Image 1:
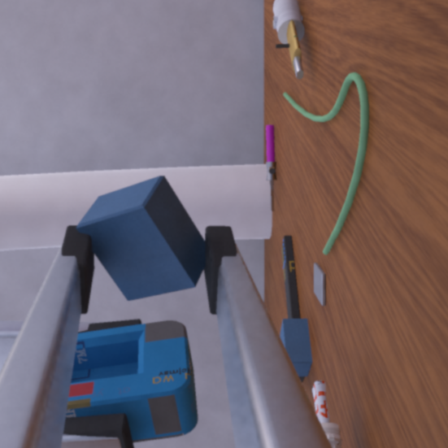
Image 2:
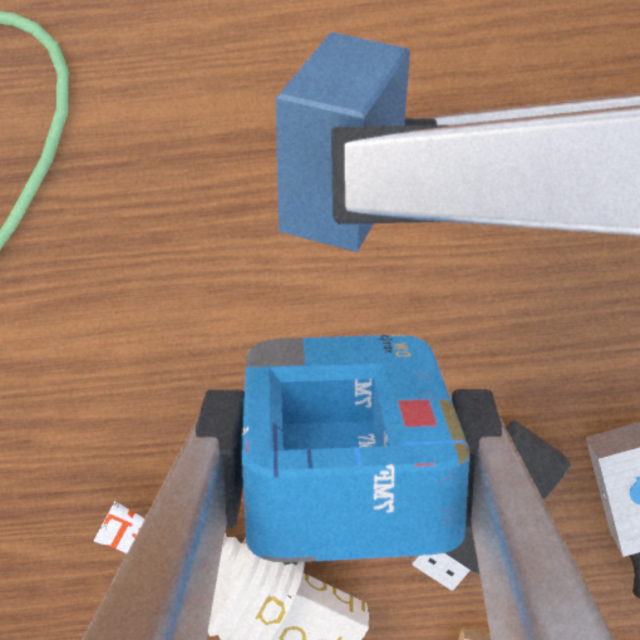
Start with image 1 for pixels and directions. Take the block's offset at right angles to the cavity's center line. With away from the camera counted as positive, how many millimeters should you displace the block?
7.6 mm
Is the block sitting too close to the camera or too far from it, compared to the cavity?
Too close
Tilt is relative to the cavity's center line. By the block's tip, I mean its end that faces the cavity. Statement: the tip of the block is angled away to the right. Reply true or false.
true
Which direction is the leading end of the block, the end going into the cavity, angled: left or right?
right
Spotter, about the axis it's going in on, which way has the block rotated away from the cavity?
Clockwise
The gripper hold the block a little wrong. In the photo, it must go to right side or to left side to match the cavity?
Left side
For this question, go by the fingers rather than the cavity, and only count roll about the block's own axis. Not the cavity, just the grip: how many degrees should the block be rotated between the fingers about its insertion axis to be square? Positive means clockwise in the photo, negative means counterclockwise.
-24.6°
